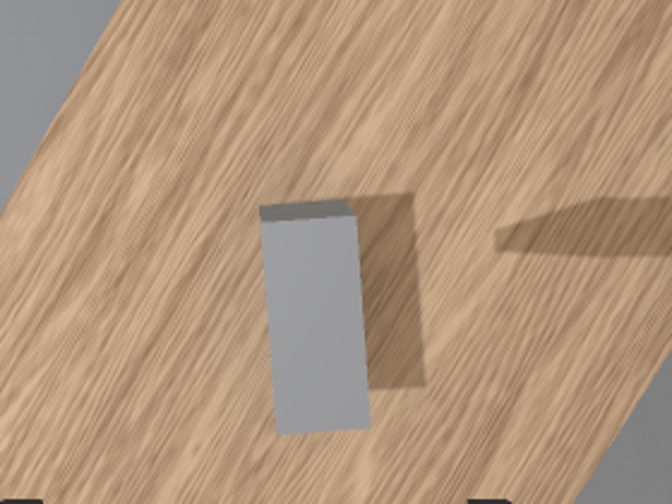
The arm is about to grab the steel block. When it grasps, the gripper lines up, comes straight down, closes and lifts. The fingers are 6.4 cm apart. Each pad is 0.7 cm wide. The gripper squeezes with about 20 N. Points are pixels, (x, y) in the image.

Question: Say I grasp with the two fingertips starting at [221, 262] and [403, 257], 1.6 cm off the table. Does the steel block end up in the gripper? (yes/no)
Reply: yes
